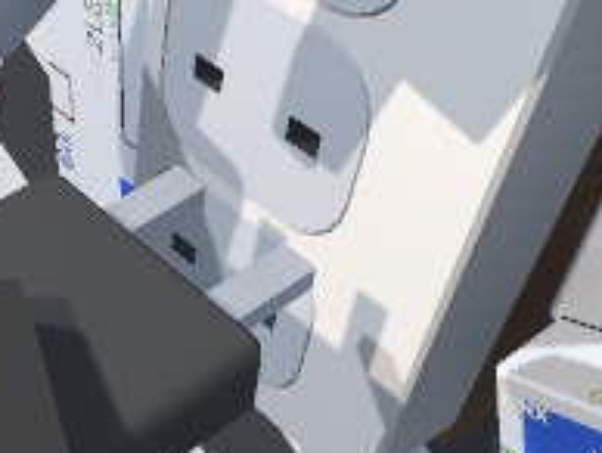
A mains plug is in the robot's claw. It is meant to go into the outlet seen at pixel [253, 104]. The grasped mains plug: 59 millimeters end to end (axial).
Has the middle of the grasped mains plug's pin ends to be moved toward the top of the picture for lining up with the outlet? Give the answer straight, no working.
yes
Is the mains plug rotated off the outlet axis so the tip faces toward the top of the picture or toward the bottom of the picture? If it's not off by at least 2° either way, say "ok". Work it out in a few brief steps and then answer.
Tip at (244, 222)
30 mm back along its center line: (81, 325)
If it were straight, that would be at (80, 310)
The difference has a component of 14.6 px toward the bottom of the picture
At about 7.37 px/mm, that's 14.6 / 7.37 = 2.0 mm
Its rear end leans asin(2.0 / 30) = 4° that way, so its tip points toward the top of the picture
=> up
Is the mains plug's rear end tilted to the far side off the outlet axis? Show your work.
If it were straight, the mains plug would be seen about 54° from end-on
It's seen about 58° from end-on
Its rear end leans 58 - 54 = 4° to the far side, so its tip points to the near side
=> yes
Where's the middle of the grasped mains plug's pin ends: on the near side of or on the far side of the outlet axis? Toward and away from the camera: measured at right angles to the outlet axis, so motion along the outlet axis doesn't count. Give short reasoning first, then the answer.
Tip at (244, 222), outlet at (253, 104)
Gap along the axis ≈ 21.2 mm
Pushed straight in, it lands at (347, 167)
Its miss has a component of 58.7 px to the near side
Scale that way ≈ 4.42 px/mm
Offset = 58.7 / 4.42 = 13.3 mm
=> near side
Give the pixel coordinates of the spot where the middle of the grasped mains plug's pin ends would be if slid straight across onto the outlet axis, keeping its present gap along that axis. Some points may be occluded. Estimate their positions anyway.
(153, 152)
